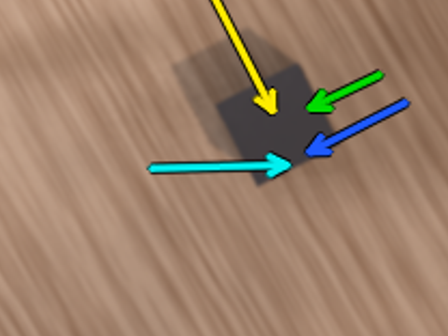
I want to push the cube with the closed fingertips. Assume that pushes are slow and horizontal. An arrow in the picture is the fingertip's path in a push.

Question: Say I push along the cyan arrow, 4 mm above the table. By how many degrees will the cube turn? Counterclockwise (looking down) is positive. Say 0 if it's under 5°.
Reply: 42
